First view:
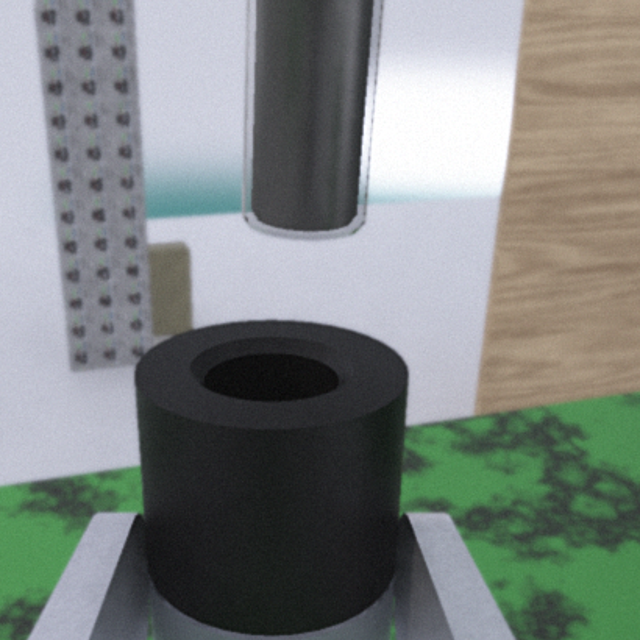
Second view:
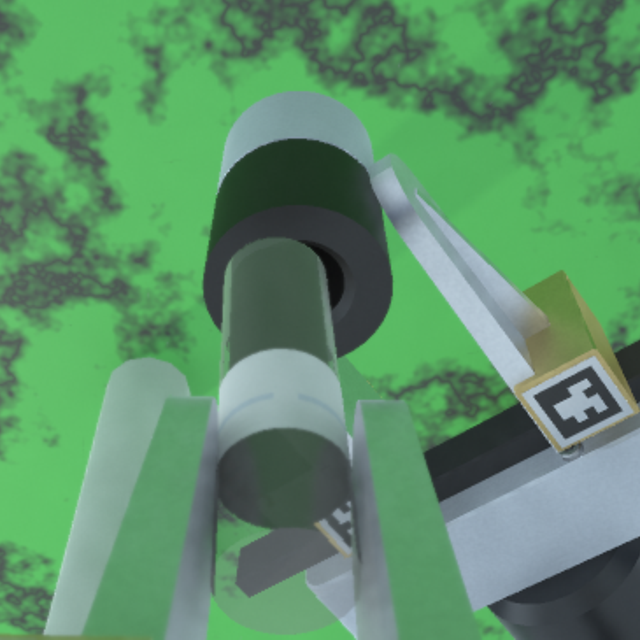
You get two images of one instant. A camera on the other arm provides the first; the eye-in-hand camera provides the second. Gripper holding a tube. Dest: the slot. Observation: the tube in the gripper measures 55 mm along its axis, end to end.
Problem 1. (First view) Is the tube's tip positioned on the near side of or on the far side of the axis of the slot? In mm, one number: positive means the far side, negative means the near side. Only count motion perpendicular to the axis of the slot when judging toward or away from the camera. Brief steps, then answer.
The first view: tip at (303, 224), slot at (271, 366)
The second view: tip at (275, 277), slot at (297, 289)
Let g be the gap along the axis, d the offset away from the first view's camera, and s the offset to the right in the first view
s ≈ 3.6 mm
In the first view it looks 17.1 mm out along the axis: 0.92 g + 0.4 d - 0.01 s = 17.1
In the second view it looks -1.7 mm out along the axis: 0.54 g - 0.69 d - 0.48 s = -1.7
Solving: g = 13.9 mm, d = 10.8 mm
=> 10.8
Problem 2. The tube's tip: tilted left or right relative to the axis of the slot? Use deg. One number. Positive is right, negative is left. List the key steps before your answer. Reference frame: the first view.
Tip at (303, 224)
20 mm back along its center line: (312, 47)
If it were straight, that would be at (306, 47)
The difference has a component of 6.3 px right
At about 9.02 px/mm, that's 6.3 / 9.02 = 0.7 mm
Its tail end leans asin(0.7 / 20) = 2° that way, so its tip points left
=> -2
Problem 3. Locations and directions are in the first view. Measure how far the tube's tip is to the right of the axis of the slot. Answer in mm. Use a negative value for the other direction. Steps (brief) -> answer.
Tip at (303, 224), slot at (271, 366)
Gap along the axis ≈ 13.9 mm
Pushed straight in, it lands at (301, 332)
Its miss has a component of 29.8 px right
Scale that way ≈ 8.24 px/mm
Offset = 29.8 / 8.24 = 3.6 mm
=> 3.6
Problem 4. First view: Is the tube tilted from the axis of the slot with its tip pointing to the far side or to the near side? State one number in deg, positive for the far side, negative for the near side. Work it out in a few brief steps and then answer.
If it were straight, the tube would be seen about 76° from end-on
It's seen about 75° from end-on
Its tail end leans 76 - 75 = 1° to the near side, so its tip points to the far side
=> 1
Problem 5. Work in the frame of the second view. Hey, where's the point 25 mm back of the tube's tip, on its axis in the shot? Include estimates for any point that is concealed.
(279, 385)
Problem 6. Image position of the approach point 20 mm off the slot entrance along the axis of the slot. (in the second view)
(297, 363)
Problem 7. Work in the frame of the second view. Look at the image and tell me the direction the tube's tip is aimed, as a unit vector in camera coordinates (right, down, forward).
[-0.03, -0.48, 0.88]
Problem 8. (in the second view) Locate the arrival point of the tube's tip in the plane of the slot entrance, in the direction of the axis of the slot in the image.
(277, 231)
